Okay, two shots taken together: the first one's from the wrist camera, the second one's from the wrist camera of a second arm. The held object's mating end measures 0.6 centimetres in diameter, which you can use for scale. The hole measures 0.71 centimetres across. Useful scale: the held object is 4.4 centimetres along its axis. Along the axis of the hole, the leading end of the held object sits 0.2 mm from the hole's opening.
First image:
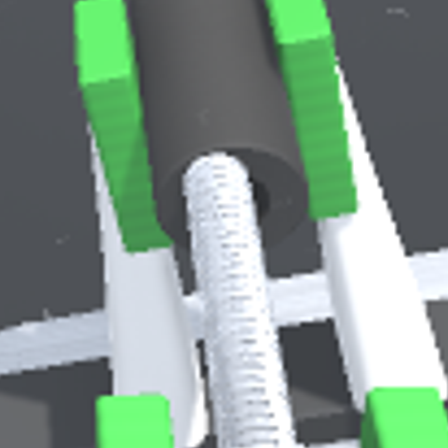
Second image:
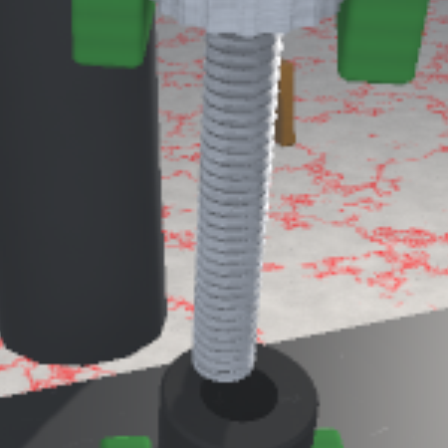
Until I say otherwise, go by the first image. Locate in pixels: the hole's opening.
x=232, y=204
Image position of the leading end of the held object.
x=215, y=177
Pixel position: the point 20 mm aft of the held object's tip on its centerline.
x=239, y=333
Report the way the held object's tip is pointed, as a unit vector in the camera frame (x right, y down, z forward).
[0.03, -0.58, 0.81]
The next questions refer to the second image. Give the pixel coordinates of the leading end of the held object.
x=222, y=361
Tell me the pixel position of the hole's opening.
x=238, y=392
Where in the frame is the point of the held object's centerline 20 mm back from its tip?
x=233, y=189
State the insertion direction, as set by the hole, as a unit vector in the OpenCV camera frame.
[0.05, 0.78, 0.62]
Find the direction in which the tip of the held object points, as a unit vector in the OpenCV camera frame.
[0.06, 0.80, 0.59]
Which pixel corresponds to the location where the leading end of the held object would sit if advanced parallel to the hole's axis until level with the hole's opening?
x=222, y=363
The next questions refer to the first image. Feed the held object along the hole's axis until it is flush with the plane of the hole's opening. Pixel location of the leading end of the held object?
x=215, y=176
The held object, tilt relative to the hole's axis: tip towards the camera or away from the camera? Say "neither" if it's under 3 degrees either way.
neither
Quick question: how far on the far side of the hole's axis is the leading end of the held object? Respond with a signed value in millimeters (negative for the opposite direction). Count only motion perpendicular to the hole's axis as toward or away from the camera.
-3.7
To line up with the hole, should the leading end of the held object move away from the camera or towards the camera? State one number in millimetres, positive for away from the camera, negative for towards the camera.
3.7
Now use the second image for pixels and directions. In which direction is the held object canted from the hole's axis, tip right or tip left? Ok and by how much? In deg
1 degree right
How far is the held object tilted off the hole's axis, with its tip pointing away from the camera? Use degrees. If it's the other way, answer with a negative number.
-1
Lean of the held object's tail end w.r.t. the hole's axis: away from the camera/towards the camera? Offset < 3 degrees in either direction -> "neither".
neither
